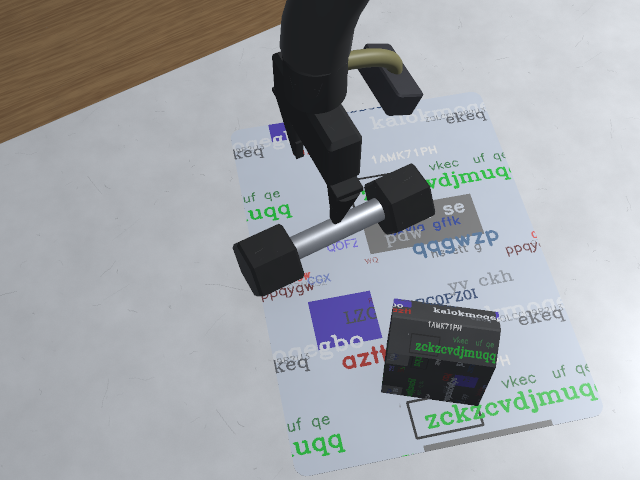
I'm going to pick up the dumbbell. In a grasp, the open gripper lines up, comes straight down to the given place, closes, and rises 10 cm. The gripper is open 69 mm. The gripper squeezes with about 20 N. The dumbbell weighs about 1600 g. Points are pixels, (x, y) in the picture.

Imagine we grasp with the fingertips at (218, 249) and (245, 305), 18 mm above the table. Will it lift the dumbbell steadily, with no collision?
No
